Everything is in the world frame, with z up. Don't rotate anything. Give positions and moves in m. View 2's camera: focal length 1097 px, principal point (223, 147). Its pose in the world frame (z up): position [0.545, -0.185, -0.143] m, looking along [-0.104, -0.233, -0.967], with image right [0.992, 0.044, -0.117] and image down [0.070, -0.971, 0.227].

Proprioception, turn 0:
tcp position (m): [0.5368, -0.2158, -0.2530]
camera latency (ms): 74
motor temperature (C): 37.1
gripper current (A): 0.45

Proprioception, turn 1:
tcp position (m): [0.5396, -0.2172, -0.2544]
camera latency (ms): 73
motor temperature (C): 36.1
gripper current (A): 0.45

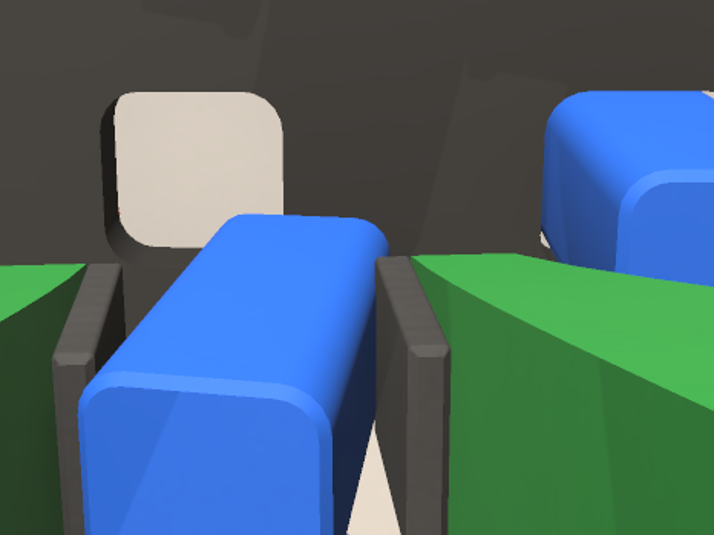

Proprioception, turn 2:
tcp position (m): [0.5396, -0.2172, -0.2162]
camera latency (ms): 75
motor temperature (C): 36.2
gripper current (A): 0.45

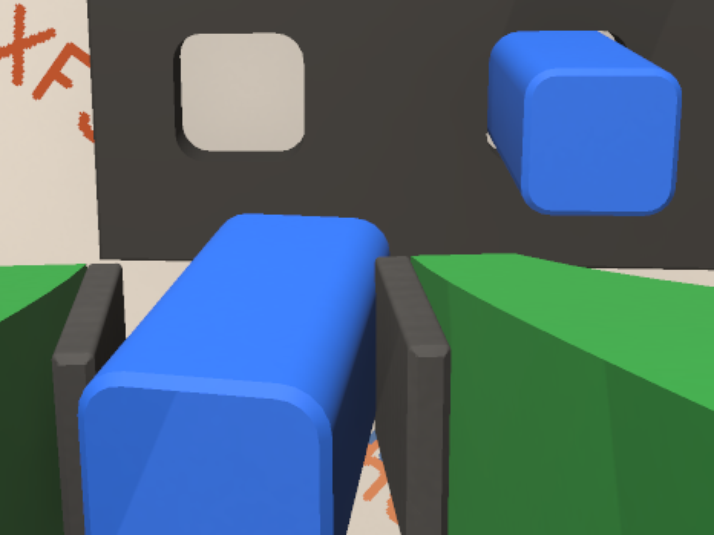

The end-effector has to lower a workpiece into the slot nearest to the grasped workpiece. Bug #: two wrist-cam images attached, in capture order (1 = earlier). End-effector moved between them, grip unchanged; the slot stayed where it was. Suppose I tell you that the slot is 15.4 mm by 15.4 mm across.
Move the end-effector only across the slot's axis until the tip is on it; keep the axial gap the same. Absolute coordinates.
[0.5295, -0.2092, -0.2162]

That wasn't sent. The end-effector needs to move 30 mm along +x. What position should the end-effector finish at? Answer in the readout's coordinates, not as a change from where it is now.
[0.5696, -0.2172, -0.2162]
